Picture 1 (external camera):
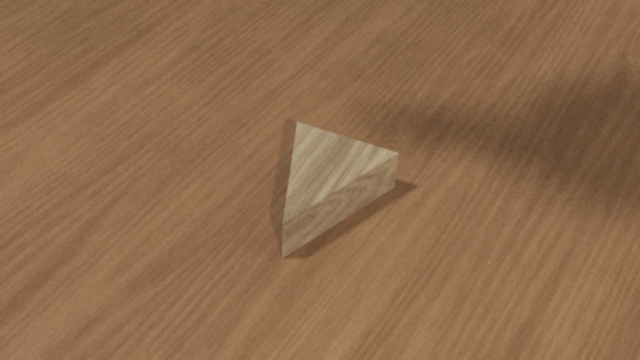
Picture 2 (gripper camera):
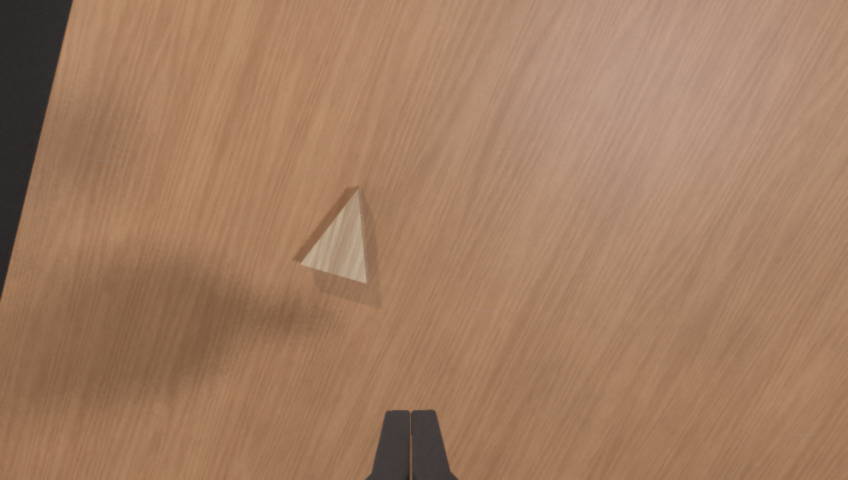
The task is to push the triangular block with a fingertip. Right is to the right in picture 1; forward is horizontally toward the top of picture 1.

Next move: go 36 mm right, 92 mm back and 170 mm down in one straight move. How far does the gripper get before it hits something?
About 180 mm
